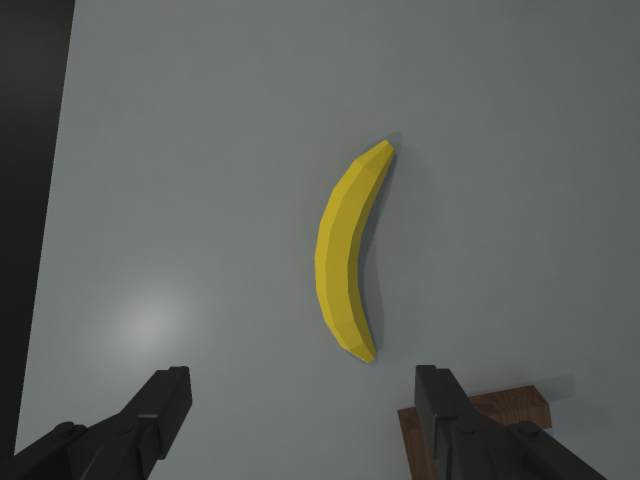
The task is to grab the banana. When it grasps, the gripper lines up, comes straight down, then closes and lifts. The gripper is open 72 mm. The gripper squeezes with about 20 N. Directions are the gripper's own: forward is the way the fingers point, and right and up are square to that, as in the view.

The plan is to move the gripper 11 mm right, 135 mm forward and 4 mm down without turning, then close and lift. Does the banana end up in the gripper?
No
